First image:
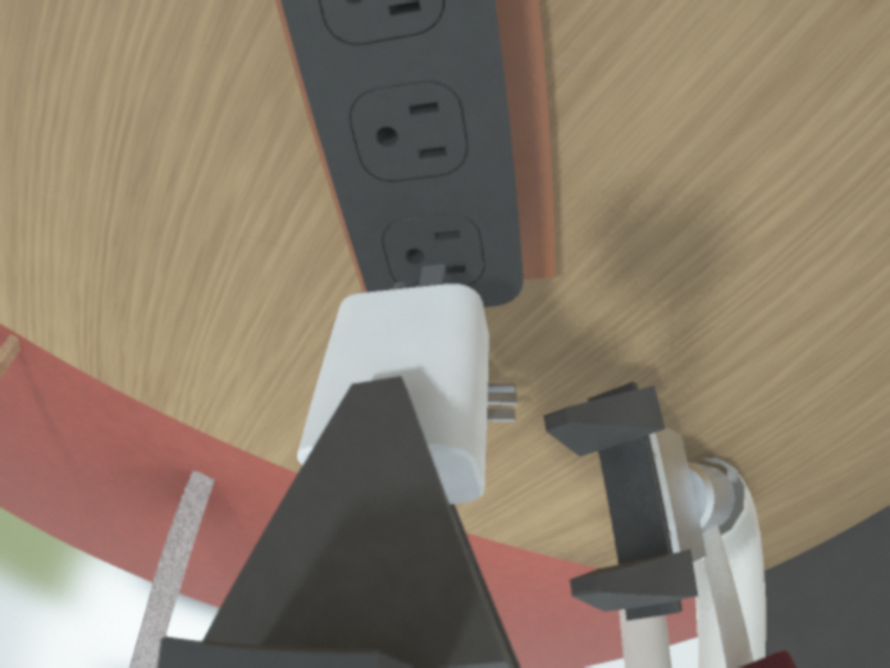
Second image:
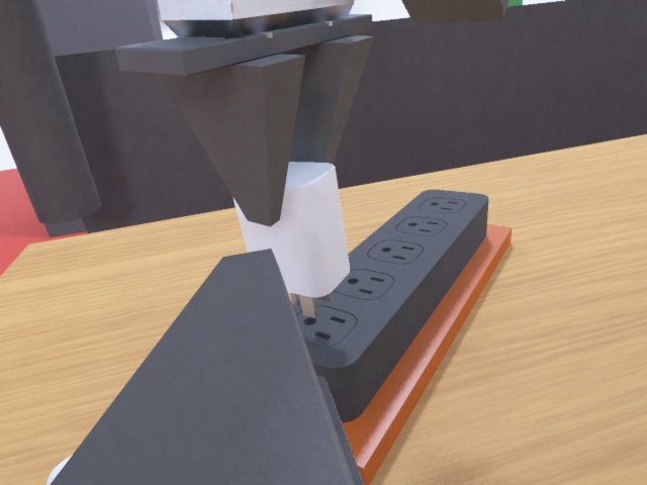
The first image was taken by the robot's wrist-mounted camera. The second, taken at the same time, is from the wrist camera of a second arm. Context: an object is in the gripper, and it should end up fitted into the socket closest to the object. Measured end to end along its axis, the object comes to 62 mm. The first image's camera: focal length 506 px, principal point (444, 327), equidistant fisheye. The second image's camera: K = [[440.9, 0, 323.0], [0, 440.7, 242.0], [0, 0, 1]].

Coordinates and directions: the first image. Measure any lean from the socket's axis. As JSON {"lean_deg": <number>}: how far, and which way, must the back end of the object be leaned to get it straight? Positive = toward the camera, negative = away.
{"lean_deg": 3}
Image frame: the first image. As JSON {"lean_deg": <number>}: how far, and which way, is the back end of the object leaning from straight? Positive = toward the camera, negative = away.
{"lean_deg": -3}
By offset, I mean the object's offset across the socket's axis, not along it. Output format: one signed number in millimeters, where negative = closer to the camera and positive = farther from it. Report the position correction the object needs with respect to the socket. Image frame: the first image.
-4
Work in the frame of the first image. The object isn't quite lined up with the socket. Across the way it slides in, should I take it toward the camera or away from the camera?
toward
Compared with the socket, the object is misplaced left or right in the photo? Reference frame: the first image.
Left
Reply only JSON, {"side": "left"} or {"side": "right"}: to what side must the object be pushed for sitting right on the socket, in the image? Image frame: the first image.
{"side": "right"}
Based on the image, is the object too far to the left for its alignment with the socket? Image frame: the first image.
Yes
